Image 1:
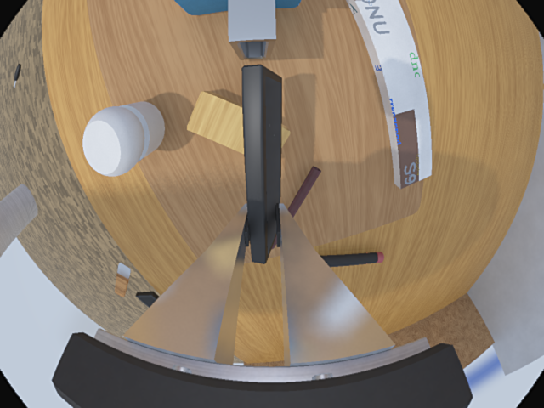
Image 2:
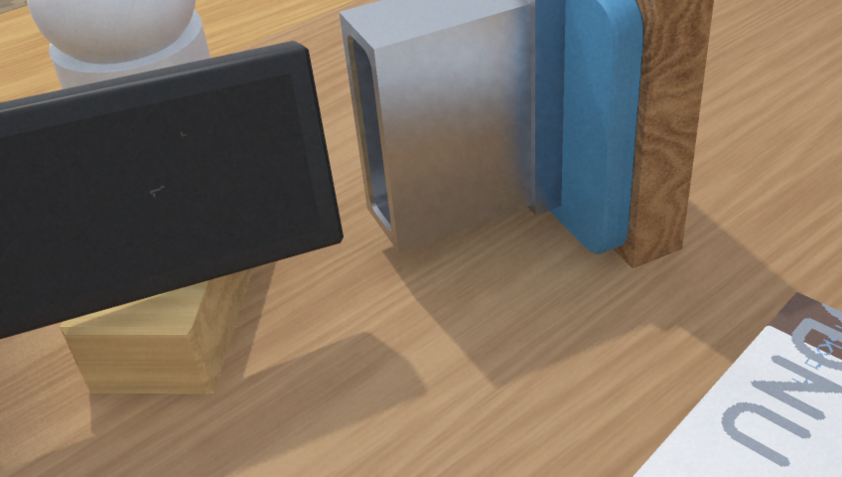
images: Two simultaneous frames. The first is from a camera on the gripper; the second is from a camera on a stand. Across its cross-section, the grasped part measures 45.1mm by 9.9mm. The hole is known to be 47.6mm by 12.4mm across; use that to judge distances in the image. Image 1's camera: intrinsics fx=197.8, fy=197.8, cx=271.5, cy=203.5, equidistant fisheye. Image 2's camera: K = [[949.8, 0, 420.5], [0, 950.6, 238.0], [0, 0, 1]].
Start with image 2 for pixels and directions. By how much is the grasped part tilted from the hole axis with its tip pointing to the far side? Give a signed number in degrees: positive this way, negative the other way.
0.7

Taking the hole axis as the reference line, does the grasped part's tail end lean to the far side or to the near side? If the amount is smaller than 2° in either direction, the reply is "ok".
ok

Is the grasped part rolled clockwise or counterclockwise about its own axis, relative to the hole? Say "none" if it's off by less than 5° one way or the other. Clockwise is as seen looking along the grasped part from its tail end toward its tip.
counterclockwise

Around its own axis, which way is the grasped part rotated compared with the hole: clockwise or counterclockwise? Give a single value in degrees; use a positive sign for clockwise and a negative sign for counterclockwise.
-17.0

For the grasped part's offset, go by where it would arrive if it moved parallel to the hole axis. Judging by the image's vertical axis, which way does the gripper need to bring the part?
Down

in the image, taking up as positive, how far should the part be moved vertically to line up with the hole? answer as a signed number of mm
-2.2 mm

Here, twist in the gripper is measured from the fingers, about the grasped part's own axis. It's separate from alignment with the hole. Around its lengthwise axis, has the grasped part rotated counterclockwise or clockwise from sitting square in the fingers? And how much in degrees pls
13.8° counterclockwise

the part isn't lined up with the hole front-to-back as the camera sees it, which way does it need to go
back, away from the camera

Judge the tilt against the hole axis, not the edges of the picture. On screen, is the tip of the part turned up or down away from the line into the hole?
down
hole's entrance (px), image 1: (254, 51)
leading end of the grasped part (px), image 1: (265, 71)
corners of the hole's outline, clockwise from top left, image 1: (238, 42), (266, 41), (264, 58), (245, 59)
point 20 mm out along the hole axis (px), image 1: (255, 84)
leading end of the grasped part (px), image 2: (321, 143)
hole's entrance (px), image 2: (370, 137)
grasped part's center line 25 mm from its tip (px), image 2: (210, 170)
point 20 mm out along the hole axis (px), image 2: (289, 163)
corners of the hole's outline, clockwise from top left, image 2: (347, 34), (368, 58), (390, 231), (371, 204)
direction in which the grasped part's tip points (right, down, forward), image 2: [0.92, -0.26, 0.30]
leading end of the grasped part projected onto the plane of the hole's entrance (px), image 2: (376, 125)
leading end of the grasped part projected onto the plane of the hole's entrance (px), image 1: (264, 49)
